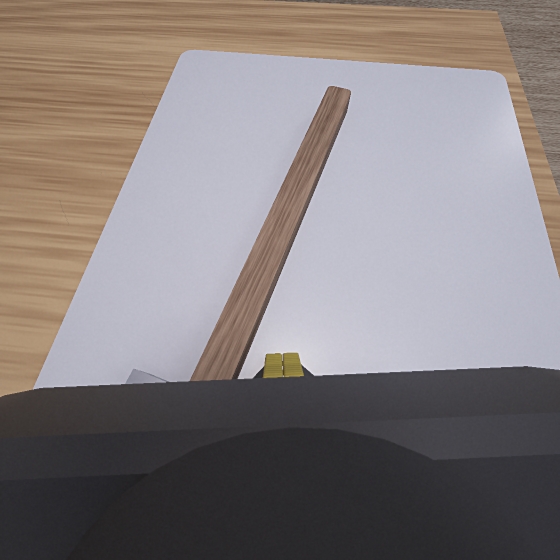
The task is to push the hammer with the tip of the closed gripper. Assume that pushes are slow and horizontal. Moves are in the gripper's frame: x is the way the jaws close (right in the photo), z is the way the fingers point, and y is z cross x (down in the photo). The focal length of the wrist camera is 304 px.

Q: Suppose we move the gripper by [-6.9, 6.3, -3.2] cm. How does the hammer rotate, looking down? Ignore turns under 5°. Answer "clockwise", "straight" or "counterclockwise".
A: clockwise
